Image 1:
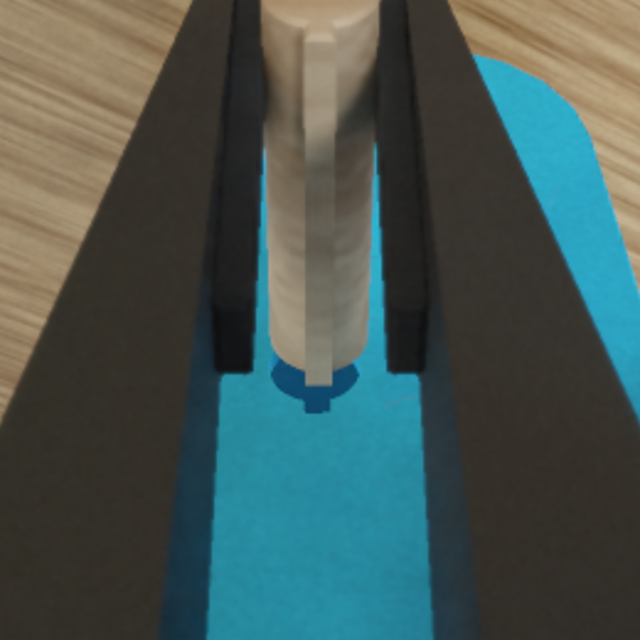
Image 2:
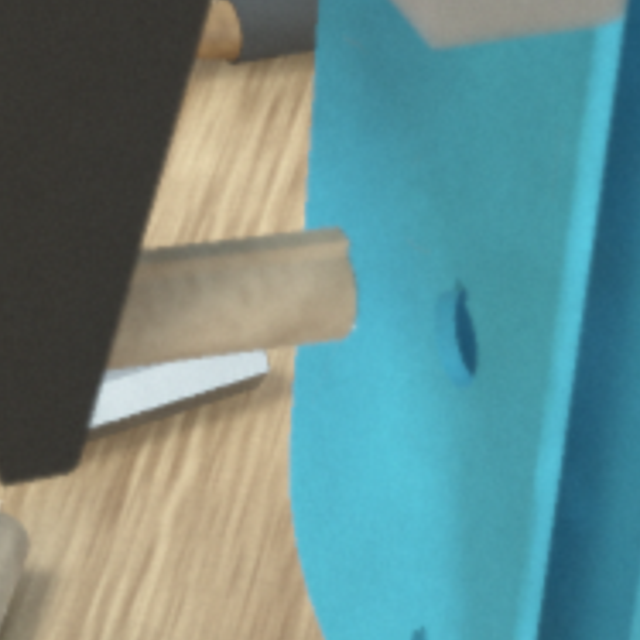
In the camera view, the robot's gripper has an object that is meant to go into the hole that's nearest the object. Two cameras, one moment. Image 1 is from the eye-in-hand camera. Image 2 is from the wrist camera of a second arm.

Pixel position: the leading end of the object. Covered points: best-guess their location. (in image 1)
[319, 336]
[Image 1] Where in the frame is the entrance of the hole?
[314, 366]
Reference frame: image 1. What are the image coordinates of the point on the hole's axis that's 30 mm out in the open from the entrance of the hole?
[313, 73]
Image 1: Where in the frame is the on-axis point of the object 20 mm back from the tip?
[319, 137]
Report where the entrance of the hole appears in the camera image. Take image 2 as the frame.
[455, 339]
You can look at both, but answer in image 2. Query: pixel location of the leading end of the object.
[339, 289]
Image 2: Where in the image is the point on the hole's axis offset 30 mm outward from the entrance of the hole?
[79, 408]
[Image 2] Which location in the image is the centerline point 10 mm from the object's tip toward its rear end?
[211, 305]
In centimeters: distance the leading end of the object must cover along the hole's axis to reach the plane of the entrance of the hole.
1.01 cm
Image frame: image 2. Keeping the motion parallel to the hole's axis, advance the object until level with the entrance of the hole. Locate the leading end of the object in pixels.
[463, 267]
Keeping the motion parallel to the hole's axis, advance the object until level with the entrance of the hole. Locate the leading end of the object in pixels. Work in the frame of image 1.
[319, 426]
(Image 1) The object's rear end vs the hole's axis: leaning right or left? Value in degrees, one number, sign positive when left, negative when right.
0
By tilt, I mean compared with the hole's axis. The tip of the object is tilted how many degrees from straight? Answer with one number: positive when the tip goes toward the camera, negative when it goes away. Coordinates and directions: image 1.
-3°
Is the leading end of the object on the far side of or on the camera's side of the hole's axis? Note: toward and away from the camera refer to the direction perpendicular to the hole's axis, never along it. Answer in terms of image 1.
camera's side
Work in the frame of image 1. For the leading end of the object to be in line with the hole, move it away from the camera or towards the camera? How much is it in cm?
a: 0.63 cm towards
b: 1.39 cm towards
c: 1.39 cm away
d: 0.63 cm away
d
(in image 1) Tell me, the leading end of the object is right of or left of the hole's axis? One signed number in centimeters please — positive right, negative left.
0.03
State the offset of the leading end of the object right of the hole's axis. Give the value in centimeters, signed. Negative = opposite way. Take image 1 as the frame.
0.03
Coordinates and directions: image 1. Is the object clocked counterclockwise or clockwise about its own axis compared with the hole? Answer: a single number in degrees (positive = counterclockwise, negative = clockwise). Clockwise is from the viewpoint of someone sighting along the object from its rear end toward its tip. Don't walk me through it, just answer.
-3
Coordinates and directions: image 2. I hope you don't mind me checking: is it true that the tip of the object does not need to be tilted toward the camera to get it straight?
No
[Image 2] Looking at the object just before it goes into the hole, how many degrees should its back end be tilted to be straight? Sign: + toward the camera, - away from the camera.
-2°
